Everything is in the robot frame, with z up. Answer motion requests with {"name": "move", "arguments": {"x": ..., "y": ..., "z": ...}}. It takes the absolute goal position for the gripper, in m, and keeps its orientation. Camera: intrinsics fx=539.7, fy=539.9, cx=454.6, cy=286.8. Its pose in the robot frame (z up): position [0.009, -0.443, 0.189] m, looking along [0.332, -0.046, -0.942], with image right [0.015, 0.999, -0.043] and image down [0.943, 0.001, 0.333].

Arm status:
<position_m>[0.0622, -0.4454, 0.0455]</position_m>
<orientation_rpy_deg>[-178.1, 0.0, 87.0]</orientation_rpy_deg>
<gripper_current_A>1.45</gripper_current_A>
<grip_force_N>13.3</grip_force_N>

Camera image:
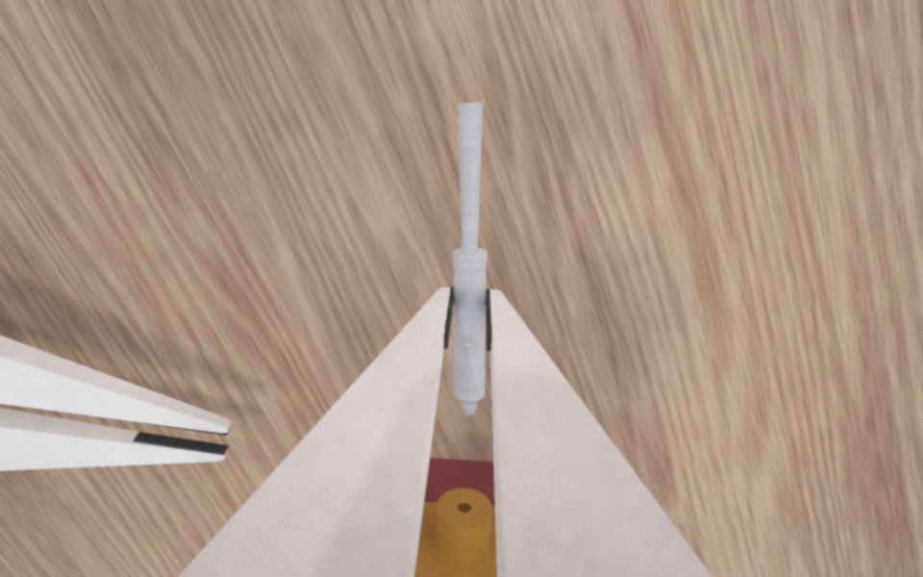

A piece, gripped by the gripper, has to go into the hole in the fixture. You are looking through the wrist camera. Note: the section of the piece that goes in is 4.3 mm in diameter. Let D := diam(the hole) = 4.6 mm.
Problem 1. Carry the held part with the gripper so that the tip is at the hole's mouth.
{"name": "move", "arguments": {"x": 0.0973, "y": -0.4472, "z": 0.0455}}
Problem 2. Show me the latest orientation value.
[-178.1, 0.0, 87.0]
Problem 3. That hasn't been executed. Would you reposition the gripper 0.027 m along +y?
{"name": "move", "arguments": {"x": 0.0622, "y": -0.4184, "z": 0.0455}}
